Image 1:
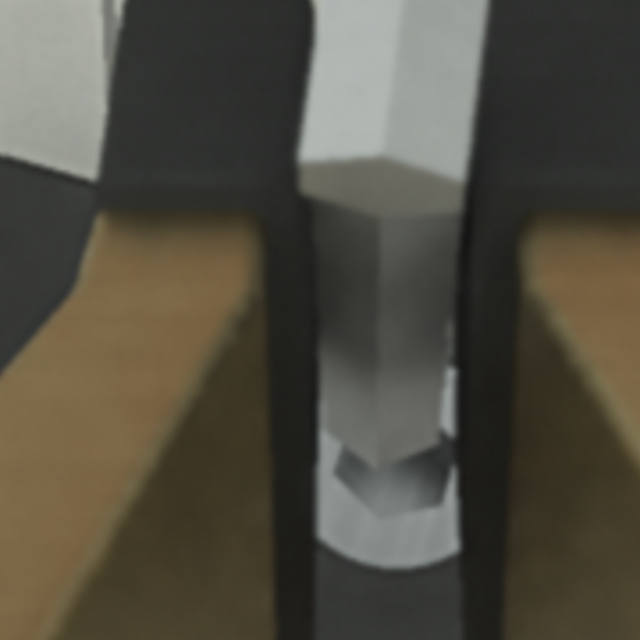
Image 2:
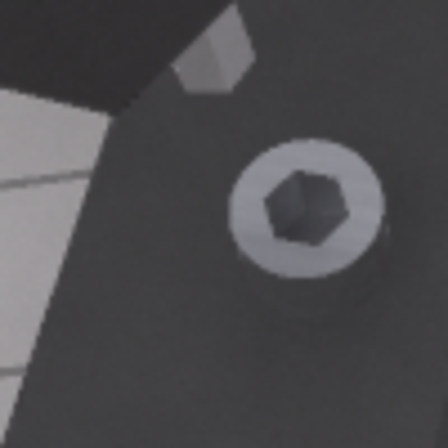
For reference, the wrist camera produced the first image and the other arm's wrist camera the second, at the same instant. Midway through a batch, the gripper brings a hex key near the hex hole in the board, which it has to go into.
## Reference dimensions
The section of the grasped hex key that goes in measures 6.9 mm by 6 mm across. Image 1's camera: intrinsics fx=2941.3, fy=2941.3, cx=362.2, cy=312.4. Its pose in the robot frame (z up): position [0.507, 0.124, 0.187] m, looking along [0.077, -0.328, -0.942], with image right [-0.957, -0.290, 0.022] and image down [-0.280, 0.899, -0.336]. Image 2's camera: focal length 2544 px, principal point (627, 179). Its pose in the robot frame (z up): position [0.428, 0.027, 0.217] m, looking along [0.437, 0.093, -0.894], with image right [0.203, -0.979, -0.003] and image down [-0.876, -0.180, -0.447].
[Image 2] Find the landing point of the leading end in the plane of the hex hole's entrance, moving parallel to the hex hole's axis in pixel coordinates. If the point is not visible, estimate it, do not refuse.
(254, 197)

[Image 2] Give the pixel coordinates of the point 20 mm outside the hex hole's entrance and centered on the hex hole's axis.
(277, 97)

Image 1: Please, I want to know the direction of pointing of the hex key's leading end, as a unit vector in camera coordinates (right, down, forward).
[0.00, 0.29, 0.96]

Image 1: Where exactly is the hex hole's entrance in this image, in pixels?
(396, 459)

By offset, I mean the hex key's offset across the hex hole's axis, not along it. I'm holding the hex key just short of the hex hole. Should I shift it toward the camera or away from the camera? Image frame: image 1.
I should shift it away from the camera.

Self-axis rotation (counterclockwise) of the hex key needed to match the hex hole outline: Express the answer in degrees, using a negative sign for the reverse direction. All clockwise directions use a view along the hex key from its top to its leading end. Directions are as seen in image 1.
-10

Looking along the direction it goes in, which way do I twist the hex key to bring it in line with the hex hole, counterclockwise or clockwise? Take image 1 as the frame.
Twist it 10° clockwise.

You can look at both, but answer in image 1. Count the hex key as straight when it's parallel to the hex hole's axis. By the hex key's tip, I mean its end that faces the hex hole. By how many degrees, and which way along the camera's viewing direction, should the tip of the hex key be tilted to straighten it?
3° toward the camera

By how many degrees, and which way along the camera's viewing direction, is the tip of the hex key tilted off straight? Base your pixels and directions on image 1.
3° away from the camera

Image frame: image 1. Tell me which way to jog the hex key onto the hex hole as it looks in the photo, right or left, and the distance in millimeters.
Right, 1.0 millimeters

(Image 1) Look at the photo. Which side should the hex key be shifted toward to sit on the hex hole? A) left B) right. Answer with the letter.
B

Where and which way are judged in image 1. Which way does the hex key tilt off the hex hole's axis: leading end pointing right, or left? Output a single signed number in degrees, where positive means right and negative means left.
1

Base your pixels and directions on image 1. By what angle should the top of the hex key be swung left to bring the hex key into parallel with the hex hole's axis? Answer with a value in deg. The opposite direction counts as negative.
-1

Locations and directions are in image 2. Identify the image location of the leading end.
(212, 61)

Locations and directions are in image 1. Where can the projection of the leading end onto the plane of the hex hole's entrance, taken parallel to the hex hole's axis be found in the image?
(372, 531)

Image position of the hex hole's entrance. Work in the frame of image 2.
(306, 207)

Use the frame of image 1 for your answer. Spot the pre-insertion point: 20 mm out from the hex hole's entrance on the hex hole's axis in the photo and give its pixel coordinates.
(409, 350)

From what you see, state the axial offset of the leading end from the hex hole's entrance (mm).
24.1 mm

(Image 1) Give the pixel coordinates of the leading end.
(384, 406)

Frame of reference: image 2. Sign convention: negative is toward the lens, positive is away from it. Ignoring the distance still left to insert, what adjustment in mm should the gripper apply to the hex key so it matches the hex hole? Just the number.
-2.4

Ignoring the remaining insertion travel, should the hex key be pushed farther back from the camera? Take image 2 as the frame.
No.
